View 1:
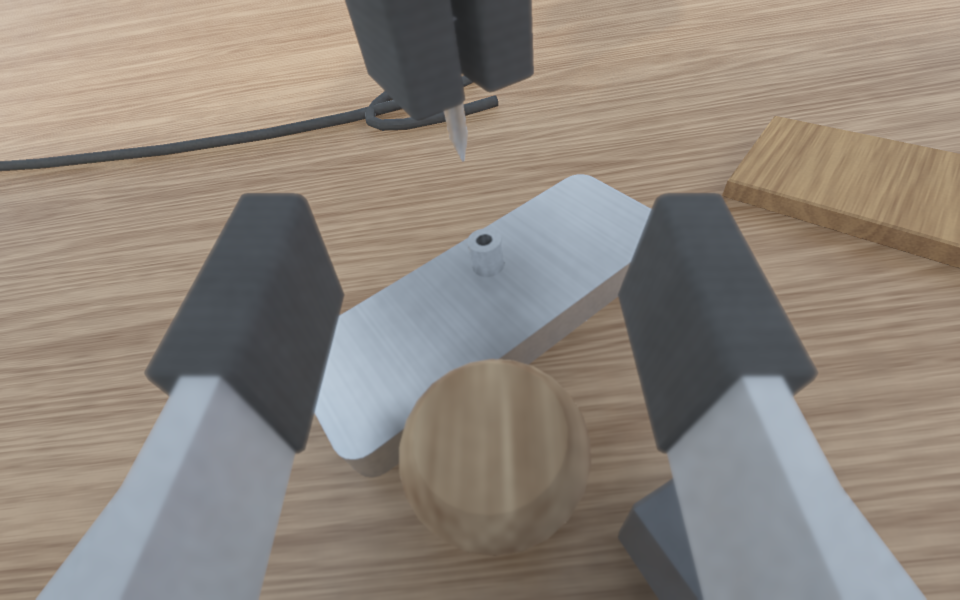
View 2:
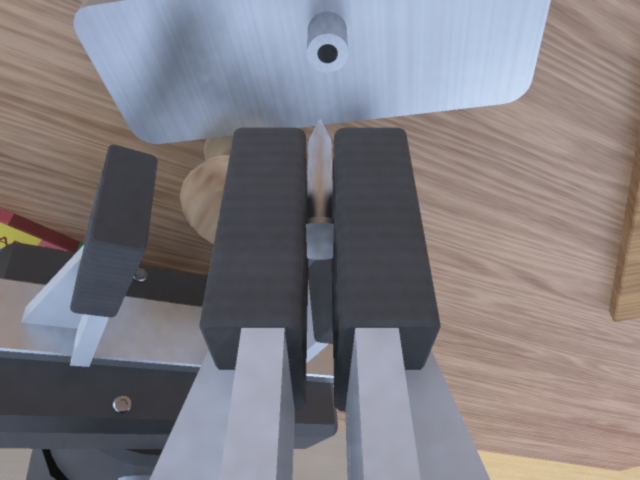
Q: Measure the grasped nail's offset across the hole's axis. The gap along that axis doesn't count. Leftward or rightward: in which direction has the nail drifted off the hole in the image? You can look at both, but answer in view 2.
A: Leftward
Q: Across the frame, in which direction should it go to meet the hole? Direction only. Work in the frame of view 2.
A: right
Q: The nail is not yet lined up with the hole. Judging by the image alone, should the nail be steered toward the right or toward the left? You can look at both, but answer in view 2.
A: Toward the right
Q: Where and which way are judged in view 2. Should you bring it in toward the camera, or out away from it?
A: Out away from it
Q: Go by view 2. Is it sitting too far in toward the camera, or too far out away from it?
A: Too far in toward the camera
